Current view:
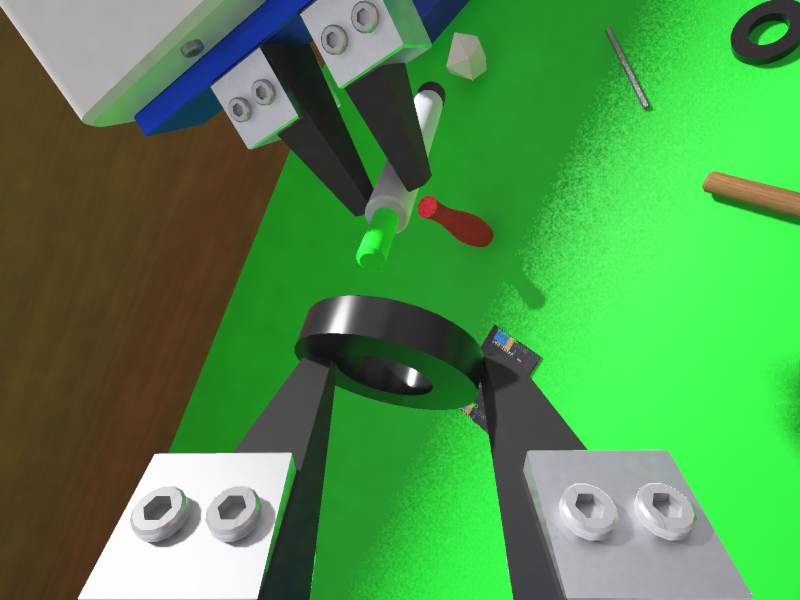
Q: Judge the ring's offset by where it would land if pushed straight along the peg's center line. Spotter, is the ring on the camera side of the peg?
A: No
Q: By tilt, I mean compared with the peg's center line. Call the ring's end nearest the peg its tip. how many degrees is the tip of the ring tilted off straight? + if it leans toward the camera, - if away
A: +19°
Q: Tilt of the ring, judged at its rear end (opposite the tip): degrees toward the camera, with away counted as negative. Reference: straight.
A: -19°
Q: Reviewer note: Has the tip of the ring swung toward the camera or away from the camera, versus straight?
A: The tip has swung 19° toward the camera.
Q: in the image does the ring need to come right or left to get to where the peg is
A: left
